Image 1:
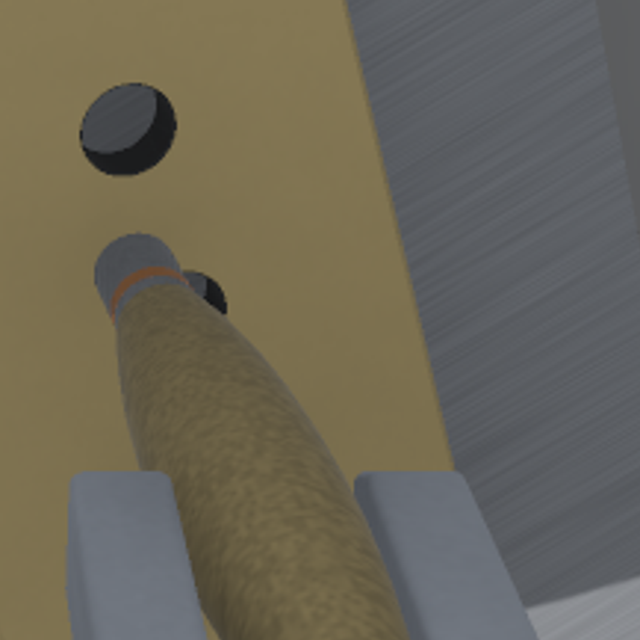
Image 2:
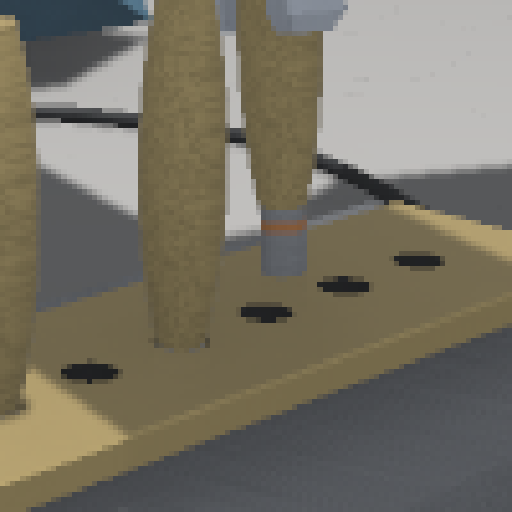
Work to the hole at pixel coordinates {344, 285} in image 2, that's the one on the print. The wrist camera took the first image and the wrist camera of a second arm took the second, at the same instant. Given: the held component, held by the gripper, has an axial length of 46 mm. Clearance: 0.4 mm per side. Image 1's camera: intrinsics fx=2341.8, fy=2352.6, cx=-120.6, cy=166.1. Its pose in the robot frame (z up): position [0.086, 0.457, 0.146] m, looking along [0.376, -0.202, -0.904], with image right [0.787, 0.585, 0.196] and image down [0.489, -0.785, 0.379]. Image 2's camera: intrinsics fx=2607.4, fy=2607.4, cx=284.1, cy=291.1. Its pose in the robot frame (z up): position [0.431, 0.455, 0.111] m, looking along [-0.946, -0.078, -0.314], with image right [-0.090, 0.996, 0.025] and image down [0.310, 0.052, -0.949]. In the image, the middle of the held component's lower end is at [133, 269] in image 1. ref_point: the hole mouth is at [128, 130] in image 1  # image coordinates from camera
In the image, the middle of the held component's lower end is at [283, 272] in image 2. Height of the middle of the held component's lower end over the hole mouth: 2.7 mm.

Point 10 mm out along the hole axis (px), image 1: [179, 194]
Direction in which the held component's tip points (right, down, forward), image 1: [-0.12, -0.39, 0.92]
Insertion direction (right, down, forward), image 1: [-0.20, -0.38, 0.90]
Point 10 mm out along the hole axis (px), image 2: [347, 200]
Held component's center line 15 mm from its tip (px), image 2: [281, 140]
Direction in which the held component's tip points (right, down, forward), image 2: [0.02, 0.97, 0.25]
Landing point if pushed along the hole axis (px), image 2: [283, 295]
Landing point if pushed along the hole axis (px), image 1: [121, 251]
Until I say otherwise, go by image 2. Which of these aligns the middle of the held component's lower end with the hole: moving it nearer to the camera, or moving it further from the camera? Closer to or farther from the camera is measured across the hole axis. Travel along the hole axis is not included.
Further
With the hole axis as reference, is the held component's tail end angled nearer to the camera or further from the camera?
Further
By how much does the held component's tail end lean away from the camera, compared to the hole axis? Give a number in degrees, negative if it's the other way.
4
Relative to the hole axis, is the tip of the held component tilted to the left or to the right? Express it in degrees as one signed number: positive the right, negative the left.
3
